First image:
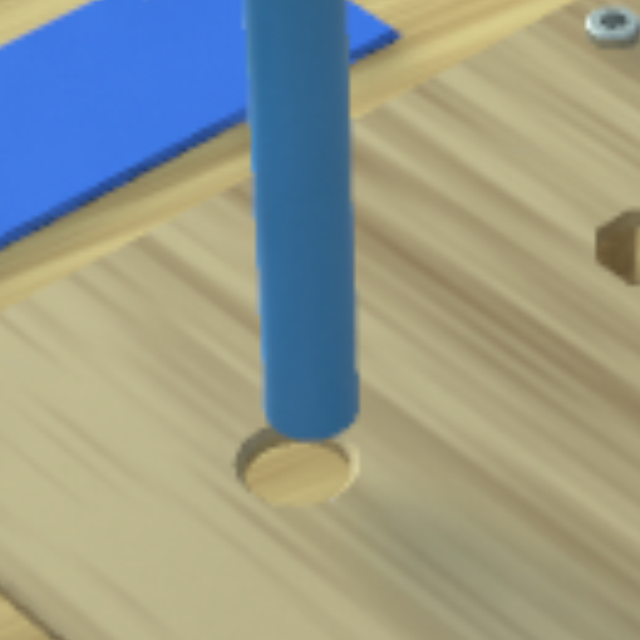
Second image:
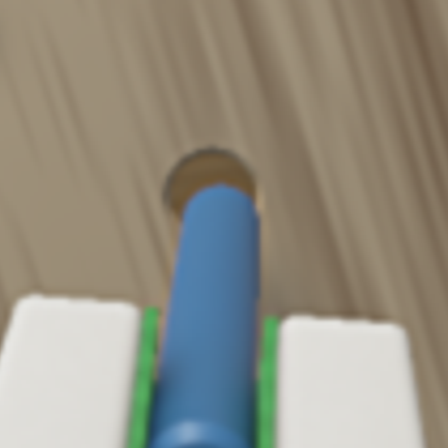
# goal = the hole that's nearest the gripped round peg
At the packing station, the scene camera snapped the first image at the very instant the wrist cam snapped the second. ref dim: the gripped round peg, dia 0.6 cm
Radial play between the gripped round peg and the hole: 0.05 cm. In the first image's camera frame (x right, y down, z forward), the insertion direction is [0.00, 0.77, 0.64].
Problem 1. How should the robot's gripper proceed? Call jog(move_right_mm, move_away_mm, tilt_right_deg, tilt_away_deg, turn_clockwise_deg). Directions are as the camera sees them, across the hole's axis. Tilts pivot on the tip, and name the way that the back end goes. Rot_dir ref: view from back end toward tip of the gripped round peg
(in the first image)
jog(-1.0, 0.5, 0, 0, 0)
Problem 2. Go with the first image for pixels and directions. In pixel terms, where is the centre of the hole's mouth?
[297, 462]
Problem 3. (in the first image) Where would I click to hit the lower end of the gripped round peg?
[312, 418]
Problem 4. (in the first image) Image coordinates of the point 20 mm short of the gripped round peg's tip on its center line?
[302, 168]
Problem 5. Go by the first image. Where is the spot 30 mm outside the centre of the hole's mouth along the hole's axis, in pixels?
[283, 86]
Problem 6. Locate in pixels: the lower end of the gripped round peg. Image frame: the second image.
[221, 221]
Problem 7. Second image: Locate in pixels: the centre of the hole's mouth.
[213, 197]
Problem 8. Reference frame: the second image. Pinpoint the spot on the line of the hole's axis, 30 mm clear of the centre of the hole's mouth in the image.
[202, 310]
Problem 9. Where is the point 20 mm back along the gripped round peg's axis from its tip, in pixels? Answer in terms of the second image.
[215, 295]
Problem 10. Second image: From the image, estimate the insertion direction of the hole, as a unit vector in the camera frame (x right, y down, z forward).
[0.05, -0.25, 0.97]
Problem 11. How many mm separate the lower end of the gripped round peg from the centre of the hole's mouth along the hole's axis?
4.2 mm
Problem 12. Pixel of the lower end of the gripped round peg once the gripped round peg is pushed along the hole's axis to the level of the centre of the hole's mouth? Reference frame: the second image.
[222, 207]
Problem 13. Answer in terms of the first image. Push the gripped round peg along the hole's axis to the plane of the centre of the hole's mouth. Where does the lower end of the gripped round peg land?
[314, 467]
